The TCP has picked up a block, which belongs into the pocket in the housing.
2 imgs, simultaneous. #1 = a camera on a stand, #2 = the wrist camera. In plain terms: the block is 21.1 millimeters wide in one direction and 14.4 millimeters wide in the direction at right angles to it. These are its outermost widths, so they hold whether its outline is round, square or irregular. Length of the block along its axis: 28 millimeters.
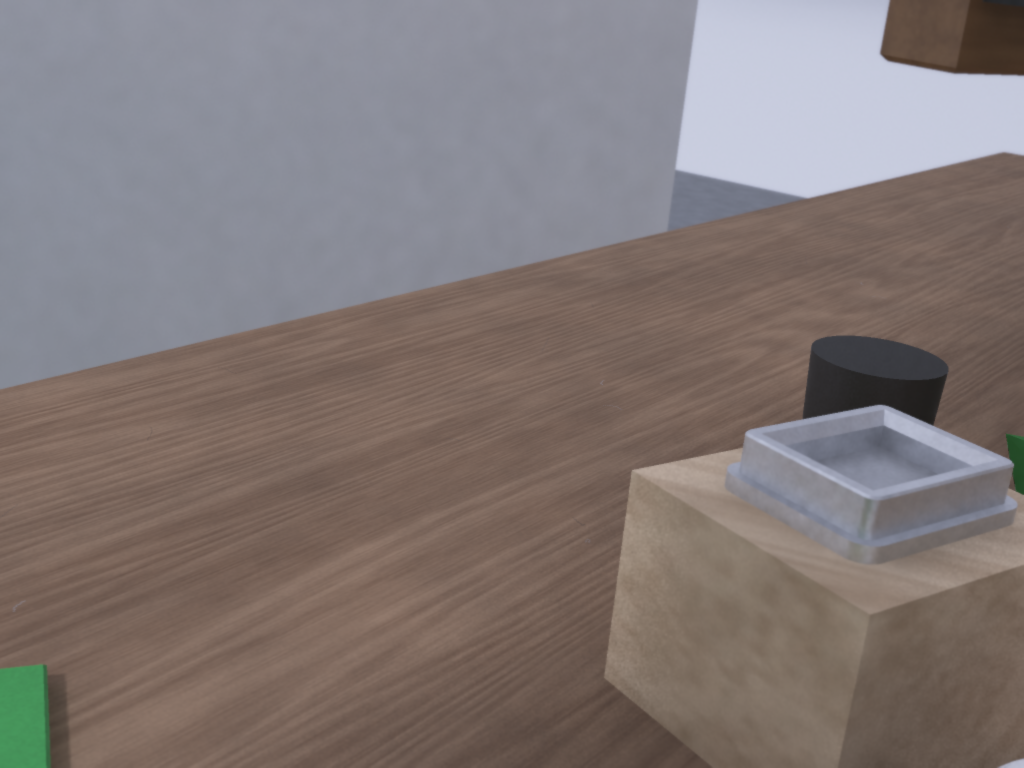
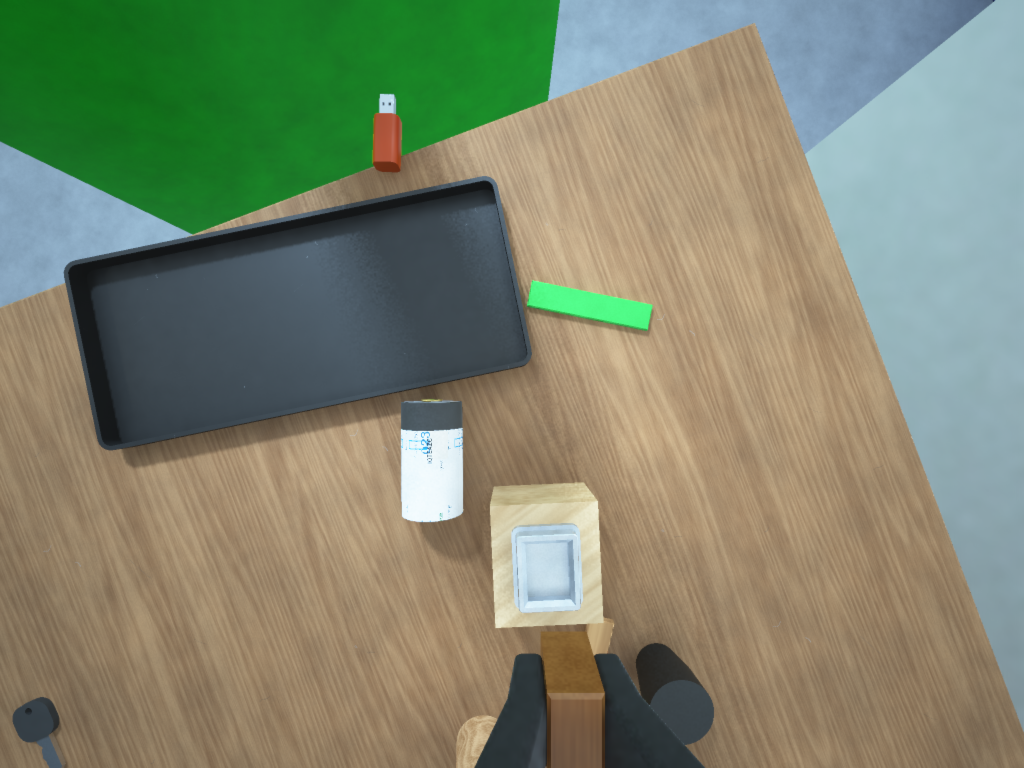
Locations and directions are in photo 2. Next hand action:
Turn the block 3 degrees anticlockwise, as seen from its rear end. Then slide it straight in.

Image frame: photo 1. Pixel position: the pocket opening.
[879, 446]

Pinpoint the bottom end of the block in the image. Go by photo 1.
[964, 68]

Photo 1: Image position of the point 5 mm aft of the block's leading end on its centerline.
[971, 34]

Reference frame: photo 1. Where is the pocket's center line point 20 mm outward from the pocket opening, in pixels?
[902, 331]

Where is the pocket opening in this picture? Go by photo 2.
[548, 573]

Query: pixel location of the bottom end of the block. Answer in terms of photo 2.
[563, 663]

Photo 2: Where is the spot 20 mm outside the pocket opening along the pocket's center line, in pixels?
[552, 595]

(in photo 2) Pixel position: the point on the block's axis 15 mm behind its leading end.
[569, 698]

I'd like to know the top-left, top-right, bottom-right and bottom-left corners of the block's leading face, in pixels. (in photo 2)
[543, 632], [583, 632], [583, 693], [543, 693]

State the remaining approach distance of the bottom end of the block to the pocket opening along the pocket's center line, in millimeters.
61 mm

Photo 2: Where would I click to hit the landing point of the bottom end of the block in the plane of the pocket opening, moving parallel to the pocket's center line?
[547, 576]

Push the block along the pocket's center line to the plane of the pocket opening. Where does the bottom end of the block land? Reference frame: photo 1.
[886, 446]

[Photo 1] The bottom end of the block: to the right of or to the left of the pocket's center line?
right

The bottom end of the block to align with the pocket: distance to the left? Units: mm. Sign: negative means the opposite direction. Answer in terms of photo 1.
+1
